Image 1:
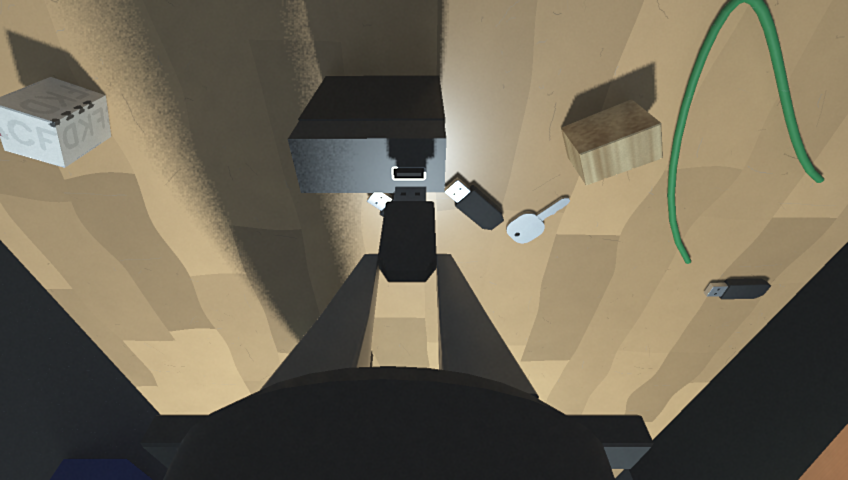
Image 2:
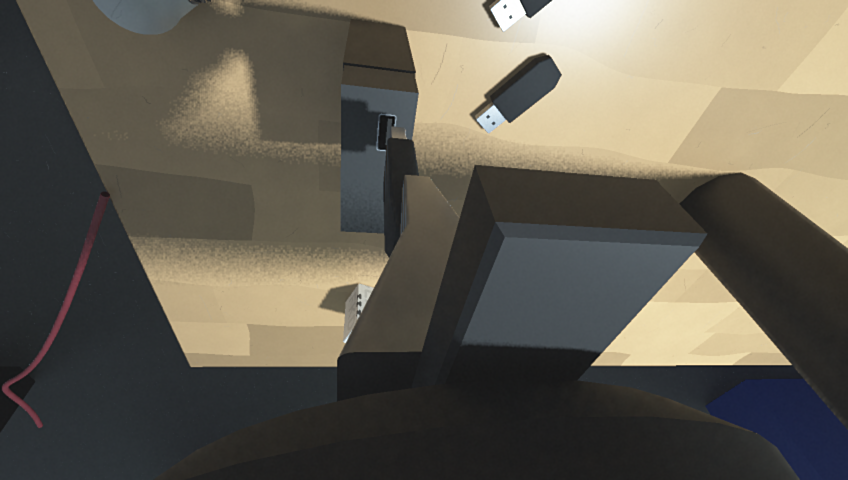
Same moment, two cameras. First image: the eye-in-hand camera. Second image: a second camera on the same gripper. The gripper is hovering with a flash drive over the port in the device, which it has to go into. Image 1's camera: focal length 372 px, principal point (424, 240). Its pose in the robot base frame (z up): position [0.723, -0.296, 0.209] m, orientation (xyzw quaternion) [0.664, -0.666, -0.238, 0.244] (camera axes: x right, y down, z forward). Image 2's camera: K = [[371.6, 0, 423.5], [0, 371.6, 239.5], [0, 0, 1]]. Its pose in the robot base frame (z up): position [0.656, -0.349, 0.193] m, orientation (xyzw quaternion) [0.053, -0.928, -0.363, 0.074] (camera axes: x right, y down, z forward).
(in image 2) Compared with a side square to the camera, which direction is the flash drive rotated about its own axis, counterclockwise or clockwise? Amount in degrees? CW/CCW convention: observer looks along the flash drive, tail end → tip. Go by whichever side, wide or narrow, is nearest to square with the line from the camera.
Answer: Clockwise, 10.2 degrees
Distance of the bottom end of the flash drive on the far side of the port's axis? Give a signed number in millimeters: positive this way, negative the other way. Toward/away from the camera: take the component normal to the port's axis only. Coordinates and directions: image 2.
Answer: -0.5
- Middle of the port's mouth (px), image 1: (408, 173)
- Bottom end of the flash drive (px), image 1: (411, 190)
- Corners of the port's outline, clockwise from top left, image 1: (392, 167), (424, 167), (424, 178), (393, 179)
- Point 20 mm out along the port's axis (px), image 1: (407, 201)
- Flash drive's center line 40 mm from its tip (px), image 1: (407, 261)
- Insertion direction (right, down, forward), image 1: [-0.01, -0.64, 0.77]
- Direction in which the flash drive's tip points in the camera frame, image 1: [0.00, -0.64, 0.77]
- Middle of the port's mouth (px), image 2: (386, 133)
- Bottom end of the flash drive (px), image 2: (395, 144)
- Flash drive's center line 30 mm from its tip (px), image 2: (400, 202)
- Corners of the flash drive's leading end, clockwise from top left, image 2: (390, 125), (405, 127), (400, 161), (387, 160)
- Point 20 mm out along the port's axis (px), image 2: (387, 165)
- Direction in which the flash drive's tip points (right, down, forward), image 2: [-0.10, -0.69, 0.72]
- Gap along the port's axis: 8.6 mm
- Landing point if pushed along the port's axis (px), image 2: (394, 131)
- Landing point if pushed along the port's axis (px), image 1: (411, 179)
